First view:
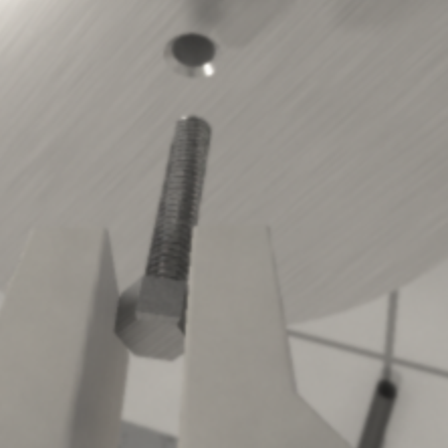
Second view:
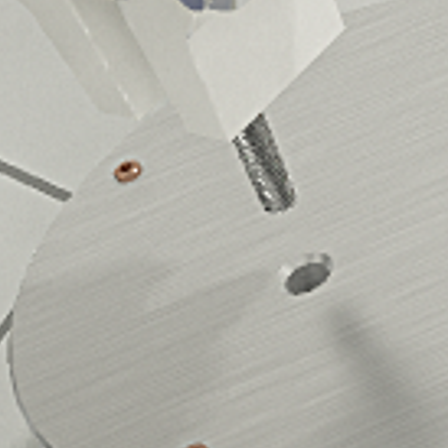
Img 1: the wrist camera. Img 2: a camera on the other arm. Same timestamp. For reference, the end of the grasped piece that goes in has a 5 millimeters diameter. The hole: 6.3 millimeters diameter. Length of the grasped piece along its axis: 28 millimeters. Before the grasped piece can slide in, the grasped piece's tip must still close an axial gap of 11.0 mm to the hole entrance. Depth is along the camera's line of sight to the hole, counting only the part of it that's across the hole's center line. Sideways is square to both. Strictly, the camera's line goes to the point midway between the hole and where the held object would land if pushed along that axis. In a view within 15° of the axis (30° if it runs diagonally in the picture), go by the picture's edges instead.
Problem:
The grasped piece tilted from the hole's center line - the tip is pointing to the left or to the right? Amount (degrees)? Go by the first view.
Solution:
3° right
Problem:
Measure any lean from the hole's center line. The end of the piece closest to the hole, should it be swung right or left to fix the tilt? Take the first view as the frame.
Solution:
It should be swung left.
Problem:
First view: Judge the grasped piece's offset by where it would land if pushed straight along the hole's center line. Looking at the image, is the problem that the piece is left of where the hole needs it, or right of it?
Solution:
It's right of it.
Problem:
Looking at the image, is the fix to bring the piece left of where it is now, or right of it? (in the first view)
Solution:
The fix is to bring it left.
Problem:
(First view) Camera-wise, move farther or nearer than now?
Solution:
Nearer
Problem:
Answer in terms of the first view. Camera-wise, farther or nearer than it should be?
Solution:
Farther
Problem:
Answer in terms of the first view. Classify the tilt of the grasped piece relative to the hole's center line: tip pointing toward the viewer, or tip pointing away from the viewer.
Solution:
Toward
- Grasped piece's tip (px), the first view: (193, 127)
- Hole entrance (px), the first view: (193, 55)
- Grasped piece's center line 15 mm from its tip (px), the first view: (175, 228)
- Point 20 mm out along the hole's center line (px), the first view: (179, 169)
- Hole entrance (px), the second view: (303, 273)
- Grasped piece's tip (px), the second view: (280, 202)
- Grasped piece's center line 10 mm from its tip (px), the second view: (256, 146)
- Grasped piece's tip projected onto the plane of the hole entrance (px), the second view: (310, 260)
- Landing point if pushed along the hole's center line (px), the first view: (199, 68)
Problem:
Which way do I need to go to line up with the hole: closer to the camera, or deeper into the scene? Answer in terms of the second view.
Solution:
Closer to the camera.
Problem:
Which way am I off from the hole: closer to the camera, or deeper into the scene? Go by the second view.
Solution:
Deeper into the scene.
